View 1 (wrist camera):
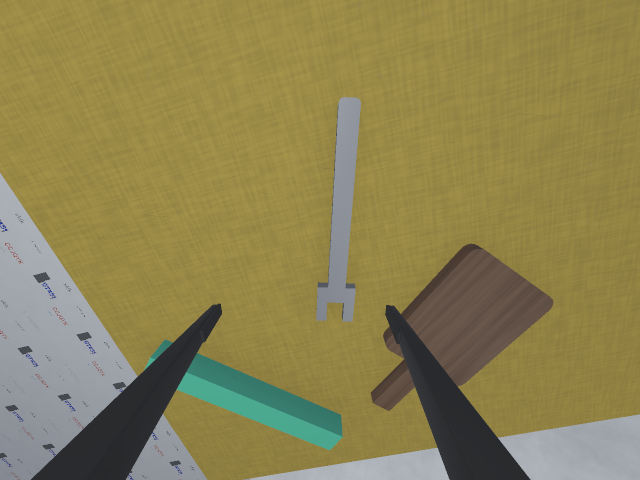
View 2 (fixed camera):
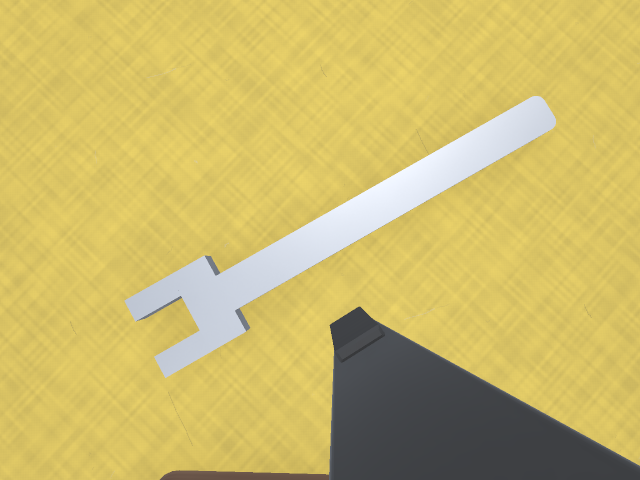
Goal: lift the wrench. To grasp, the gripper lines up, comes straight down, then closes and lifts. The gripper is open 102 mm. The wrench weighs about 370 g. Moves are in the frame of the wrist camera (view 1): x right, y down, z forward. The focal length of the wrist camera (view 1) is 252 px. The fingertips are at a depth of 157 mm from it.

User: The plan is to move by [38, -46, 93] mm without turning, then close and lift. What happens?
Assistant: It's held firmly, and lifts cleanly.

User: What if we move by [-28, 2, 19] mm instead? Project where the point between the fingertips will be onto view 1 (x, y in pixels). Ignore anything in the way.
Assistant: [265, 304]

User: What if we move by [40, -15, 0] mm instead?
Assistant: [367, 285]

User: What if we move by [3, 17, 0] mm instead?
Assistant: [308, 336]

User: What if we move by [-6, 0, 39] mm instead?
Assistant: [299, 295]
